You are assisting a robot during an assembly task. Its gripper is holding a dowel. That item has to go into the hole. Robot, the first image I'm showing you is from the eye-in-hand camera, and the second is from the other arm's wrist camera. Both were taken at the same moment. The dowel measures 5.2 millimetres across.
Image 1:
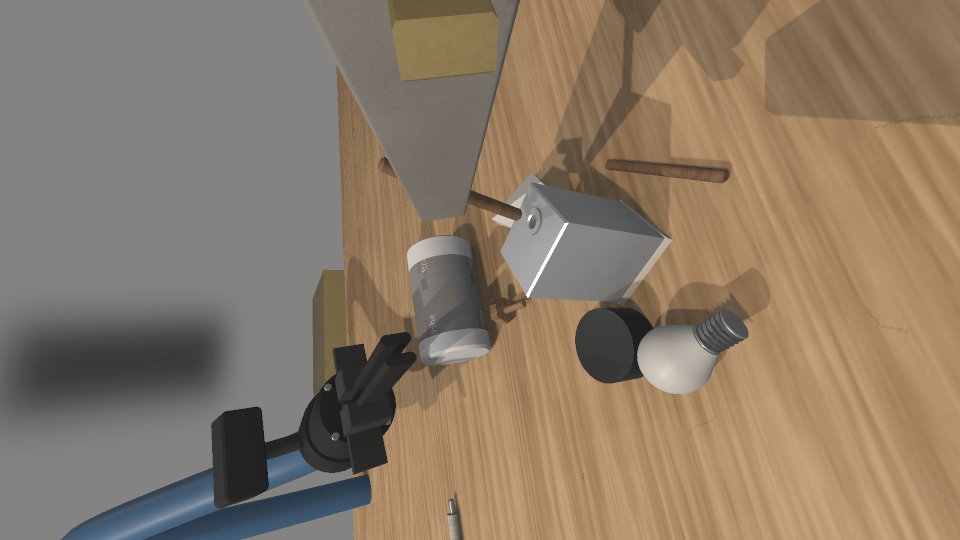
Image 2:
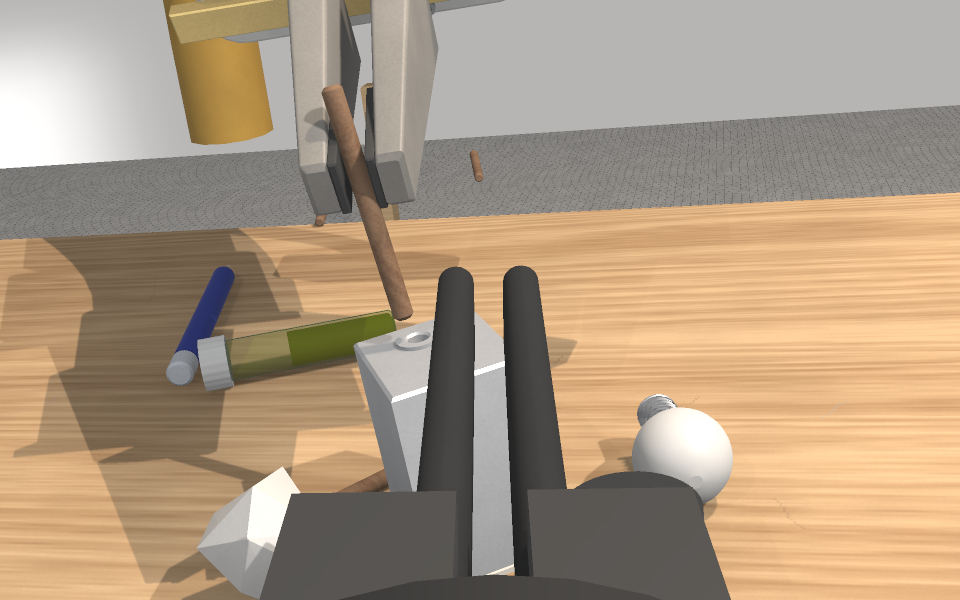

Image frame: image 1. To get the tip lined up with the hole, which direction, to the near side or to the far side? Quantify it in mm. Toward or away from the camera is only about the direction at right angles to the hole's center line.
near side, 1.5 mm

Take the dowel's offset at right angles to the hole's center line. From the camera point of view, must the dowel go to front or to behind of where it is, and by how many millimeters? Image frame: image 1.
To front, 1.5 mm

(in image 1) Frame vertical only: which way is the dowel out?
Toward the top

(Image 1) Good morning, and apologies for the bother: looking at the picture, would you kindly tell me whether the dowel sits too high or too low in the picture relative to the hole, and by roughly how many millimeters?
Too high, by 1.6 mm

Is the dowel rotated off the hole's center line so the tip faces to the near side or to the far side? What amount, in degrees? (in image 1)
far side, 1°

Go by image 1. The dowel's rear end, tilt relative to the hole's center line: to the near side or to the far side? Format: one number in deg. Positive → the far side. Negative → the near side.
-1

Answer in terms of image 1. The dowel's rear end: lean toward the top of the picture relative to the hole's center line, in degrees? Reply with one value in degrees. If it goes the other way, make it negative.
9
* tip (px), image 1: (519, 215)
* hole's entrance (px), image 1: (531, 221)
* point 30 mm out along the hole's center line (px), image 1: (467, 211)
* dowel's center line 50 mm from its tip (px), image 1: (406, 173)
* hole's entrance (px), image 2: (417, 337)
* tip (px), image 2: (404, 318)
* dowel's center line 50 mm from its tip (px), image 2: (343, 125)
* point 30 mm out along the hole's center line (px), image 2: (392, 226)
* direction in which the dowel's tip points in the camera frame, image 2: [0.28, 0.93, 0.25]
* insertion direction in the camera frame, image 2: [0.18, 0.91, 0.38]
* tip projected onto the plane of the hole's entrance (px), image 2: (409, 338)
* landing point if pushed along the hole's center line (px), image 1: (530, 217)

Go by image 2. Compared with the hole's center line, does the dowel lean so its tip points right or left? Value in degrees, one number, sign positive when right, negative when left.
5

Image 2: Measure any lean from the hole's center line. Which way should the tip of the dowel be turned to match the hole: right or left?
Left
